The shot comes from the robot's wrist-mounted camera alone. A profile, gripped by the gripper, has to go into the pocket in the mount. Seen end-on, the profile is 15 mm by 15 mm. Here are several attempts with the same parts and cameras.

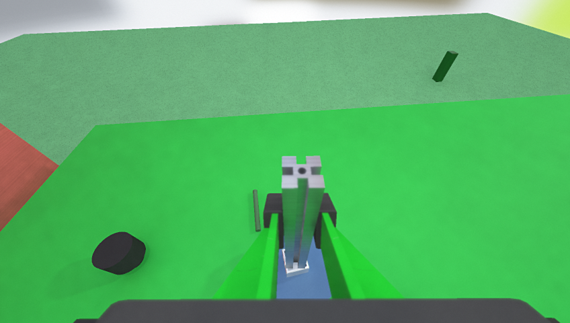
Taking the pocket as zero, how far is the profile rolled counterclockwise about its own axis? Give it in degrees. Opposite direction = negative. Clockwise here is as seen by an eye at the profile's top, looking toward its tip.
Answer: -12

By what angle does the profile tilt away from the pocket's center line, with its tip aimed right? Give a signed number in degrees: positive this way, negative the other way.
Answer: 0

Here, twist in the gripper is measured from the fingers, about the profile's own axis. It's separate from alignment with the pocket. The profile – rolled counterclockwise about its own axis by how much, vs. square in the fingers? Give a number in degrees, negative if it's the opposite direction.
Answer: 0

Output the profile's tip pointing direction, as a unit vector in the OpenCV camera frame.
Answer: [0.02, 0.66, 0.75]

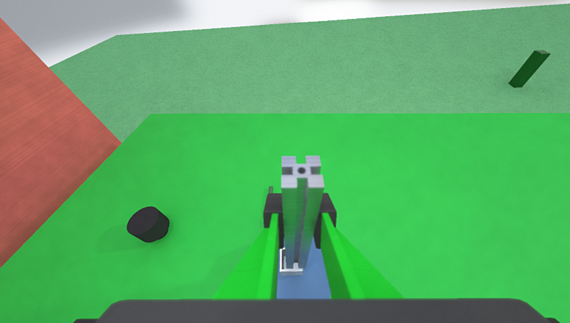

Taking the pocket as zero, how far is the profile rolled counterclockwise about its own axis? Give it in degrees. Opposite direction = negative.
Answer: 0

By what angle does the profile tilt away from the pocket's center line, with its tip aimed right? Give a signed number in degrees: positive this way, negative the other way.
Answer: -4

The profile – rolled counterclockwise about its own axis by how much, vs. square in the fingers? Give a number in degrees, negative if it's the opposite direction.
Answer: 0

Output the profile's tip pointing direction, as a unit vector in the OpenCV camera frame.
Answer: [0.02, 0.66, 0.75]

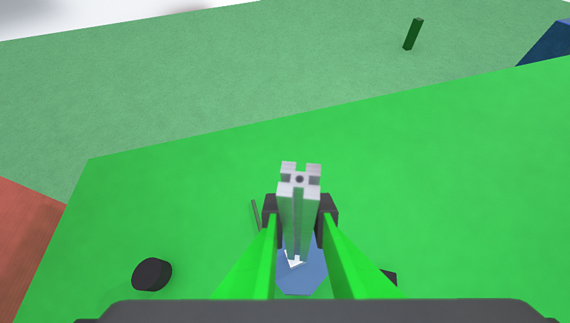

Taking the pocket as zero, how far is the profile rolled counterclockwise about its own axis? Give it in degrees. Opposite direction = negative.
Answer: -29

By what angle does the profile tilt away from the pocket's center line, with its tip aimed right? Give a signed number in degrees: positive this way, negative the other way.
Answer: -1

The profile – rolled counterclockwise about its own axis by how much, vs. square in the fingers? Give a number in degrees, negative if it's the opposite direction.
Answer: -8

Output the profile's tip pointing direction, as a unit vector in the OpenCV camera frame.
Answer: [0.05, 0.60, 0.80]

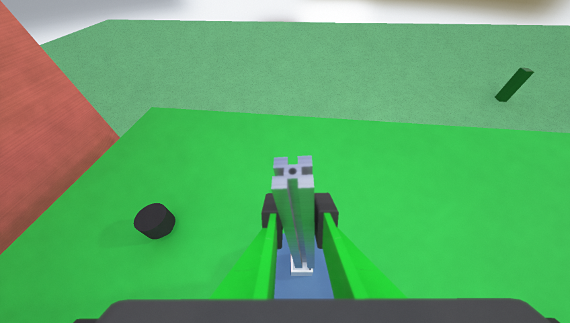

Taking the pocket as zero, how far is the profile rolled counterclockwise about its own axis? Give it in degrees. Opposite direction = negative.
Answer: -1

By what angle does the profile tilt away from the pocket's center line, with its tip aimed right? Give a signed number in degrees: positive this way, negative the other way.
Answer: 5

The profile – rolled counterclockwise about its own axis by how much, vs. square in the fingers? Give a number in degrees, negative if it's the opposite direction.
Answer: -2

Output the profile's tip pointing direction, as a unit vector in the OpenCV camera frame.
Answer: [0.12, 0.66, 0.75]

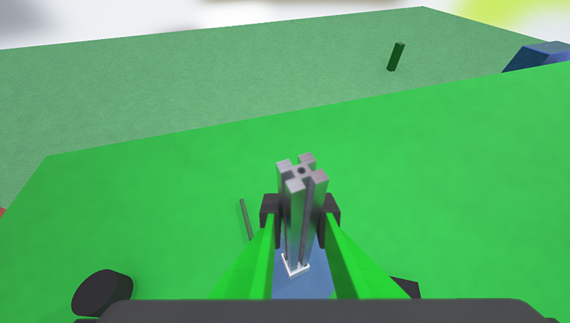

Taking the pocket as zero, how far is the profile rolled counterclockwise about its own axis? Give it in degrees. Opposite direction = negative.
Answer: 0

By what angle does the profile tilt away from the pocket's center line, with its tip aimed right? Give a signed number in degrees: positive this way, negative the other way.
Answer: 0

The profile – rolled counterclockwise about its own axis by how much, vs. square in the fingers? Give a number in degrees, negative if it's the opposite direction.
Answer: 23

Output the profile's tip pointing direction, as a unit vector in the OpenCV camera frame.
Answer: [0.02, 0.66, 0.75]

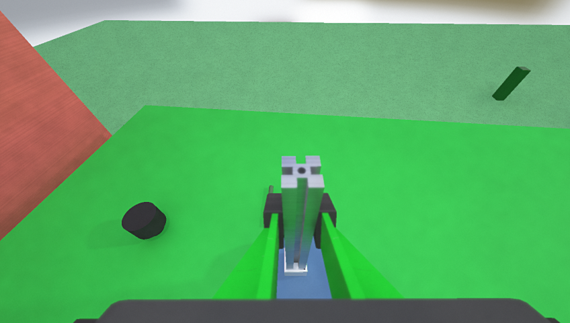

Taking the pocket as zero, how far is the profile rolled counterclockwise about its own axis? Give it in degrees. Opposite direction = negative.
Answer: 0

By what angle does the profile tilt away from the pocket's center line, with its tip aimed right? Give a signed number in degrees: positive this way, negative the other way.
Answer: 0

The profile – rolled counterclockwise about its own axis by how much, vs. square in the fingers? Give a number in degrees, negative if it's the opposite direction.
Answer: 0

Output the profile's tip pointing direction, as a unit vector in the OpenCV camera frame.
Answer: [0.02, 0.66, 0.75]

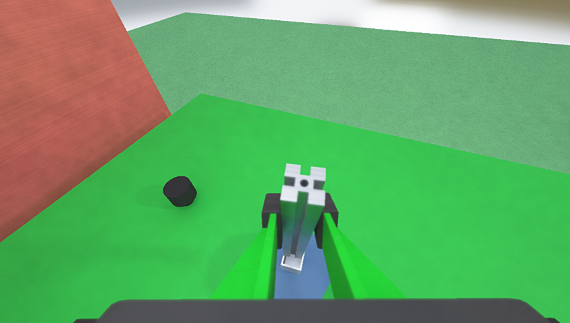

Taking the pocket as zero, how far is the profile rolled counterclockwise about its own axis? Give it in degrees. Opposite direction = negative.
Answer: 7

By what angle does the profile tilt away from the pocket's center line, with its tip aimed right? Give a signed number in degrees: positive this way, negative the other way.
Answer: -1

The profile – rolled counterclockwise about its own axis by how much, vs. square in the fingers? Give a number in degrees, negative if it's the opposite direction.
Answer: -8

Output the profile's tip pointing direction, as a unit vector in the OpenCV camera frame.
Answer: [0.00, 0.57, 0.82]
